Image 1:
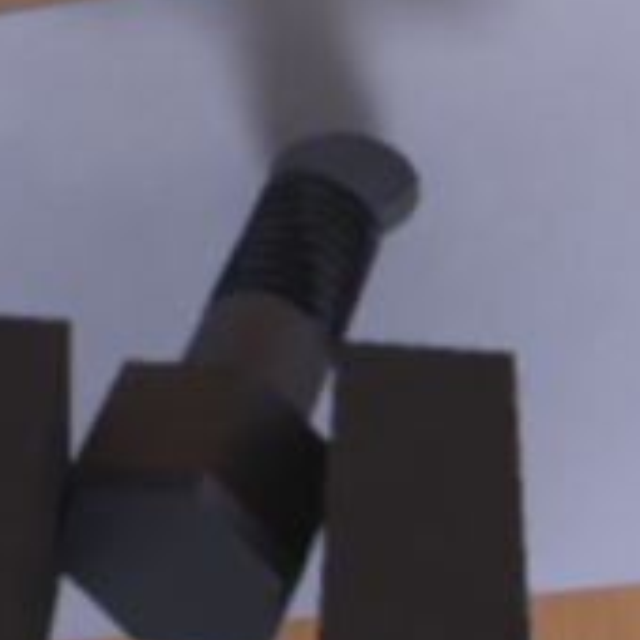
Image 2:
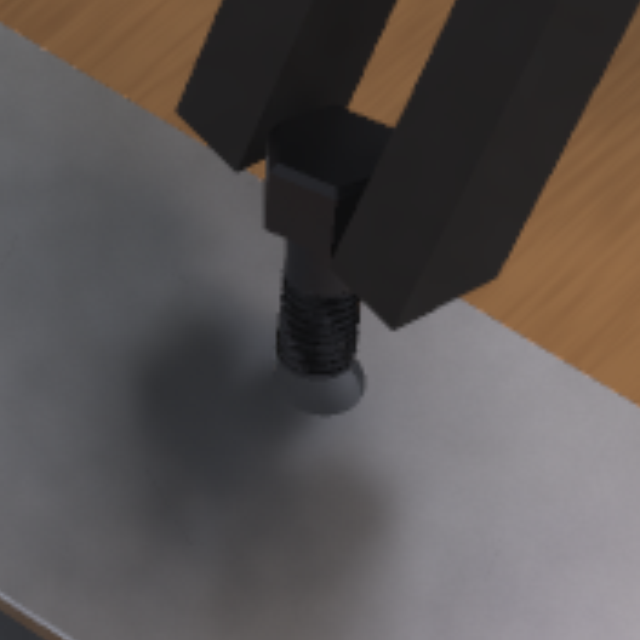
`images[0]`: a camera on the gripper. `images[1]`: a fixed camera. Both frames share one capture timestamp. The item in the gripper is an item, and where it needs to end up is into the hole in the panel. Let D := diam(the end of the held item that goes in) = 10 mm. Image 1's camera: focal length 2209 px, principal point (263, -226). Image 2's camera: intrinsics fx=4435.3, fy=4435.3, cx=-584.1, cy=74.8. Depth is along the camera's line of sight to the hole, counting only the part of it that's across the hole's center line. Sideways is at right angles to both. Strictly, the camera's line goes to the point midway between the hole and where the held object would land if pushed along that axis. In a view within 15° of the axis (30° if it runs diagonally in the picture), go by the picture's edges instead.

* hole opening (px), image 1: (343, 187)
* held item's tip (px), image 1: (321, 216)
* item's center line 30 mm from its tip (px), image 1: (186, 525)
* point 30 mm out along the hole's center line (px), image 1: (324, 527)
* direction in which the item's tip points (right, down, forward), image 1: [0.31, -0.48, 0.82]
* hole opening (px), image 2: (319, 377)
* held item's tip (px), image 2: (315, 355)
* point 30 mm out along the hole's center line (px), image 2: (366, 236)
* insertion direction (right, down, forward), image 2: [-0.03, 0.61, 0.79]
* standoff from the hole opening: 3.0 mm
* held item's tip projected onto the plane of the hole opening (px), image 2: (311, 368)
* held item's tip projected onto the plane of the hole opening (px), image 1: (323, 186)

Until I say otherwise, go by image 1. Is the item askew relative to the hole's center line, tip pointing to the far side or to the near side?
far side

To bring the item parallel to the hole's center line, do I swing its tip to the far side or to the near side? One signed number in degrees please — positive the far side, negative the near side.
-4

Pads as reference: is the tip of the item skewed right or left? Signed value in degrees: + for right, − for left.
14

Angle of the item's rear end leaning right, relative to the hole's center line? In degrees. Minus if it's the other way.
-14

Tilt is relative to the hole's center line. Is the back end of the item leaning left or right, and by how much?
Left, 14°

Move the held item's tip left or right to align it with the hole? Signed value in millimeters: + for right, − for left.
1.5

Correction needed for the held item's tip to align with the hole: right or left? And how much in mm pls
right, 1.5 mm

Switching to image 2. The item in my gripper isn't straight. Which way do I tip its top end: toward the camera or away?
Toward the camera.

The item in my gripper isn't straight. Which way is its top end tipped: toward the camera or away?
Away from the camera.
